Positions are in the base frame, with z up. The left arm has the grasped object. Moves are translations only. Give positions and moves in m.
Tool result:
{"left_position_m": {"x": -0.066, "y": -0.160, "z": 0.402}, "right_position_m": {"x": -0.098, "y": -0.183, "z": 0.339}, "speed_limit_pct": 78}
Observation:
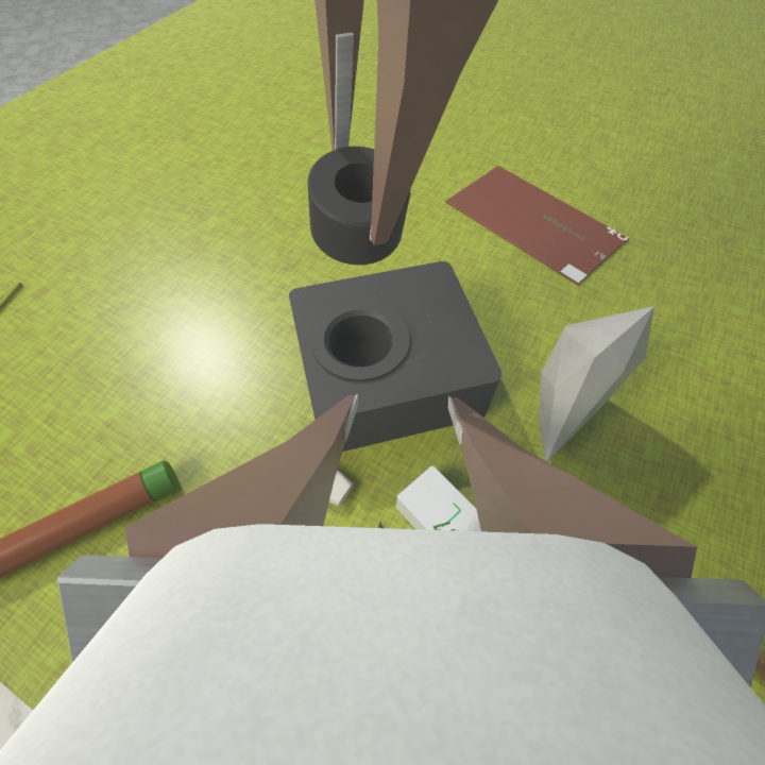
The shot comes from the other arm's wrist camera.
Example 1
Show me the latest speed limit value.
78%
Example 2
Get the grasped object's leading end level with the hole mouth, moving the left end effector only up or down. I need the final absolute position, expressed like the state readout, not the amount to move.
{"x": -0.066, "y": -0.160, "z": 0.328}
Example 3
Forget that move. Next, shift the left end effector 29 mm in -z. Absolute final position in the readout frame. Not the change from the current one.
{"x": -0.066, "y": -0.160, "z": 0.373}
